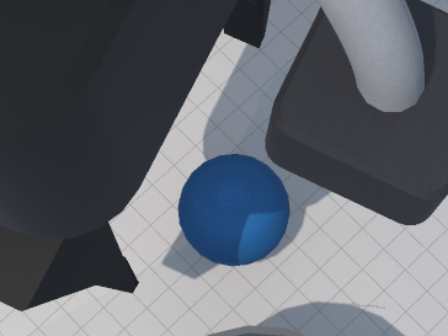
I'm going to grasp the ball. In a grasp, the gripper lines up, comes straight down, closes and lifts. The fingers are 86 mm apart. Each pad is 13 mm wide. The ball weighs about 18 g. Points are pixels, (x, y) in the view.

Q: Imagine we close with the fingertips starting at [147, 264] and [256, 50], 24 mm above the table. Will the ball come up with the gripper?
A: No
